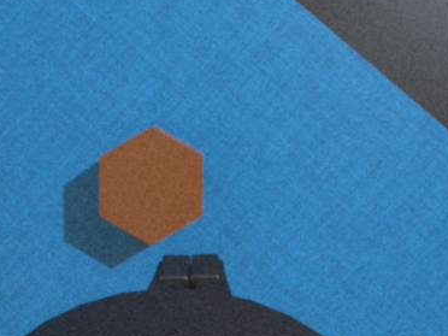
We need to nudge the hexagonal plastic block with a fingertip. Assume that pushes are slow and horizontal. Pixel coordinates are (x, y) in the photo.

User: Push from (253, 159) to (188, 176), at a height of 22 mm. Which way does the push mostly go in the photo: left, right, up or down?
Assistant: left

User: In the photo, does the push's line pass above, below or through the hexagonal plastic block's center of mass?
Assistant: Through it

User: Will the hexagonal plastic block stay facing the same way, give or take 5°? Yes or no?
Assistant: Yes
